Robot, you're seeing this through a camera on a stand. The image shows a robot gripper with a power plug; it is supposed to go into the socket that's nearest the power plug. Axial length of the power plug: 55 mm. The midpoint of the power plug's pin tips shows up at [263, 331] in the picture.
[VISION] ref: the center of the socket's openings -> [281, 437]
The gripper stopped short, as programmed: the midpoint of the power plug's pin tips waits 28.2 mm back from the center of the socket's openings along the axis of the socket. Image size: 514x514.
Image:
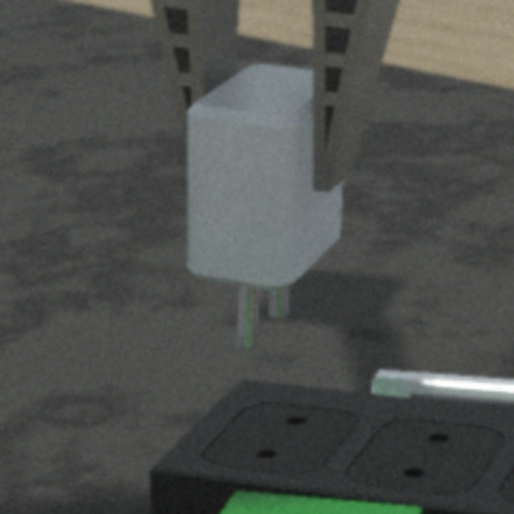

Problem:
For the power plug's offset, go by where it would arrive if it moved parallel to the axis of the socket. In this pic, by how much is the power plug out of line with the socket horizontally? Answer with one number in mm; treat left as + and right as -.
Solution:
+3.1 mm
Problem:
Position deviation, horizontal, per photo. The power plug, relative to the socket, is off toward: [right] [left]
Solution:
Left
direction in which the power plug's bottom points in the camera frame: [-0.01, 0.87, 0.49]
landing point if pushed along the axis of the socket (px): [268, 447]
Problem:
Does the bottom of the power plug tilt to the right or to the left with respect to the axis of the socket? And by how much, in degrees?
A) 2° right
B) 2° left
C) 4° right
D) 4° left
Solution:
D
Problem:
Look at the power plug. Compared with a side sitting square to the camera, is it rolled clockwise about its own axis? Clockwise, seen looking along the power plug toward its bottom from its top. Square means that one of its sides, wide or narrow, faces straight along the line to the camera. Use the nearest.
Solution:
yes
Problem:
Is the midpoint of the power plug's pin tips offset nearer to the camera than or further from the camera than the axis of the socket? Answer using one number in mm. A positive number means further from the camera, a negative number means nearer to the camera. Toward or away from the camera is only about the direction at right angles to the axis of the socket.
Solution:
-5.0
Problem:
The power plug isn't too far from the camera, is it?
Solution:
No, it isn't.
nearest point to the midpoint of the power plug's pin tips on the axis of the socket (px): [276, 322]
